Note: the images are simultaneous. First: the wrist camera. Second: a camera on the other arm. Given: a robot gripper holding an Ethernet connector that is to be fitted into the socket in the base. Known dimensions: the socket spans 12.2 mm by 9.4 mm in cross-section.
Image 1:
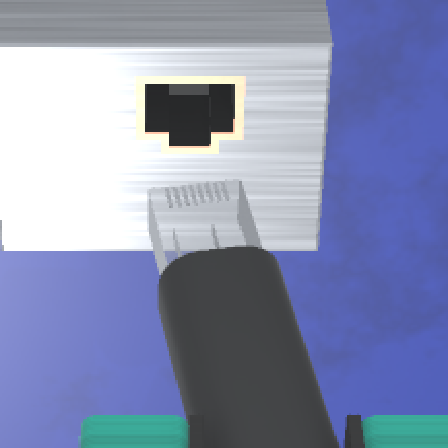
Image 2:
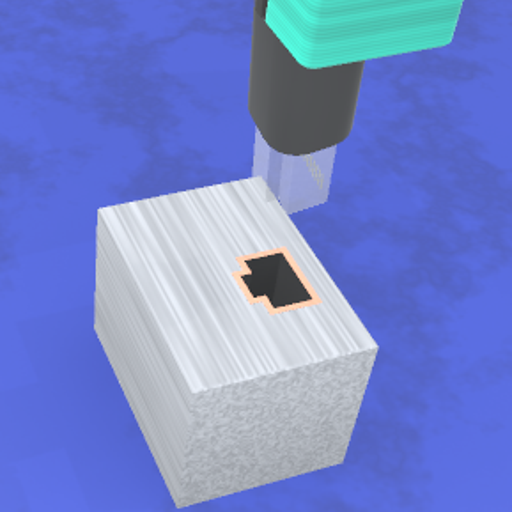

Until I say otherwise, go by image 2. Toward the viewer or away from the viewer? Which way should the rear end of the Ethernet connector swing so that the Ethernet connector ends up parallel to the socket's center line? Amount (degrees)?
Away, 14 degrees

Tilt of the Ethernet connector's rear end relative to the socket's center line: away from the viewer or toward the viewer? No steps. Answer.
Toward

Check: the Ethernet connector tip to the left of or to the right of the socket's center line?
Left

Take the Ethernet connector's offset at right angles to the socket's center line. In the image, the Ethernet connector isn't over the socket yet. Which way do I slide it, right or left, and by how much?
Right, 1.0 mm

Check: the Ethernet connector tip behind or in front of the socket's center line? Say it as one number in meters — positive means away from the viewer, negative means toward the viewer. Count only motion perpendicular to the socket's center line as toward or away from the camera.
-0.0009

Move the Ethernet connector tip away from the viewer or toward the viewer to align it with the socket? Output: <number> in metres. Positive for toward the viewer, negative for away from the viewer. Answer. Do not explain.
-0.0009
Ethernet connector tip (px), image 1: [193, 202]
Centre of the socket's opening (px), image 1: [189, 108]
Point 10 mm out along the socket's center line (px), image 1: [190, 145]
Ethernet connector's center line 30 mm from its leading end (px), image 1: [244, 377]
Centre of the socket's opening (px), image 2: [278, 279]
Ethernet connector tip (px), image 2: [291, 181]
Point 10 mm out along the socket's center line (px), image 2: [286, 235]
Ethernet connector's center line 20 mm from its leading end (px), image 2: [302, 91]
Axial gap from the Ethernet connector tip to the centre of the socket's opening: 0.0218 m
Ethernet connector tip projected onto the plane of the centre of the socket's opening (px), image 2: [271, 282]
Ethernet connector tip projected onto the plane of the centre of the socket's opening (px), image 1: [191, 117]

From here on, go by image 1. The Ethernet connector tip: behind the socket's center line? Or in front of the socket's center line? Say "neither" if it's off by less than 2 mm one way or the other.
neither
